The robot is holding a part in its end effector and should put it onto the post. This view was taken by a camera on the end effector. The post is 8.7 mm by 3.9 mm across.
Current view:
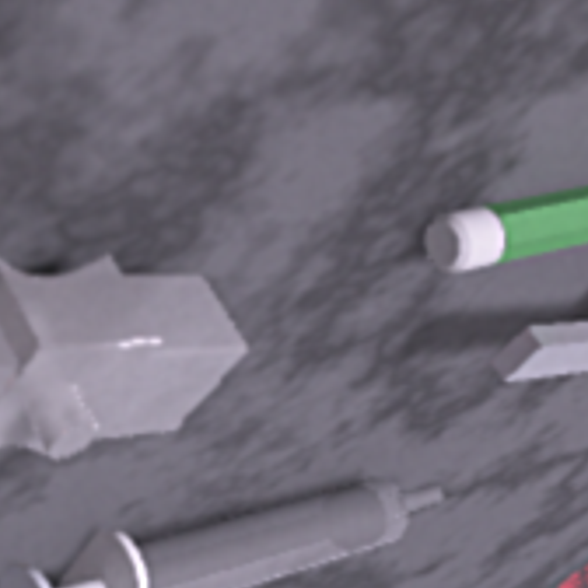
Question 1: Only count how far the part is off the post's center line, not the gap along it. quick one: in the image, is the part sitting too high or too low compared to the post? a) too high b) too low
a

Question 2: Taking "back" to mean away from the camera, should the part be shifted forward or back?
forward
